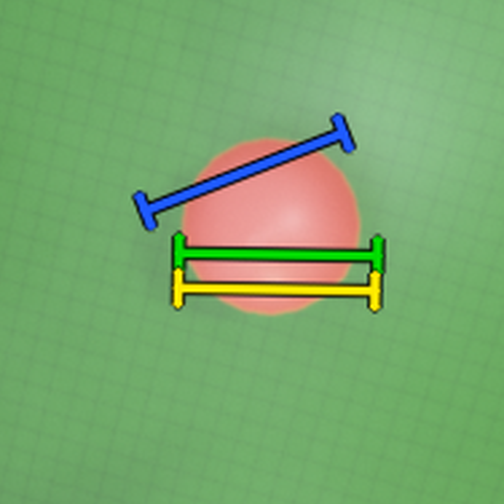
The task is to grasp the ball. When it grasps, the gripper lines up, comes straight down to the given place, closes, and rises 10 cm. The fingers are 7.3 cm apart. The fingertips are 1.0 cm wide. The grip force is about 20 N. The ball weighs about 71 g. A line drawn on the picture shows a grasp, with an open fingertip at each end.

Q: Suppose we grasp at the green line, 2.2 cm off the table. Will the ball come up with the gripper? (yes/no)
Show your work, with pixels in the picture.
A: Open fingertips: (179, 253) and (377, 256)
Way in: clear.
The fingers overlap it by 3.8 cm from their tips.
Width at the pads: 5.9 cm
Once gripped, the pads press on it about 10° from head-on.
Weight: about 71 g
Center of mass: (272, 225), 1.2 cm horizontally from the middle of where it's gripped
The pads can hold that.
Answer: yes
